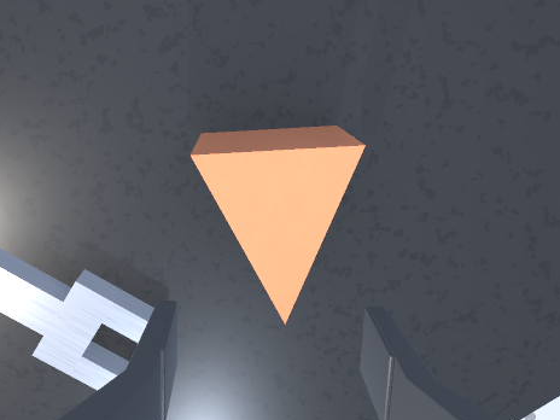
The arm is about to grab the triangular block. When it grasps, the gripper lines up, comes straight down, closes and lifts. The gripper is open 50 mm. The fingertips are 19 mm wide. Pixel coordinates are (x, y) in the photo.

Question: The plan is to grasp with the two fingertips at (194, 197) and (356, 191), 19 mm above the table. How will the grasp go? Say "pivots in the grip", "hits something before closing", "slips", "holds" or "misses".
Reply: holds
